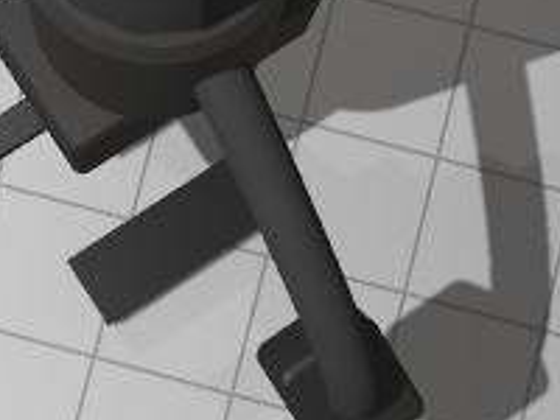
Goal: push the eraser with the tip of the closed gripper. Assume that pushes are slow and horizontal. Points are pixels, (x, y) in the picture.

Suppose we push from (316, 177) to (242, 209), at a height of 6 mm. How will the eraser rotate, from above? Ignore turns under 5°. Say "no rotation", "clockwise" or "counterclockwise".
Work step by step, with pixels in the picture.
In the picture, it goes mostly left.
The center of mass is at (166, 242).
The push's line passes through the center of mass.
Pushing left, through the center of mass, slides it with almost no turn.
Answer: no rotation
